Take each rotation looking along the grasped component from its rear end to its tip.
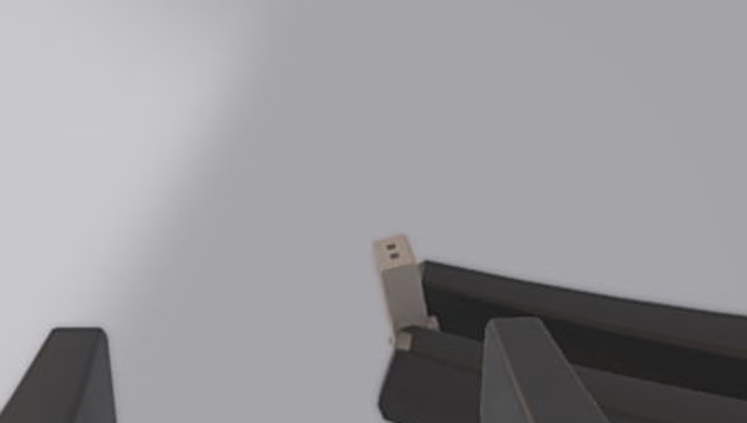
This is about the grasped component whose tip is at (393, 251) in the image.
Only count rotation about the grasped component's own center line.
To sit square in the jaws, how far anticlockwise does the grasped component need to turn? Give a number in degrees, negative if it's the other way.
20
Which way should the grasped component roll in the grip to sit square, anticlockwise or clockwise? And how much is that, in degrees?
20° anticlockwise
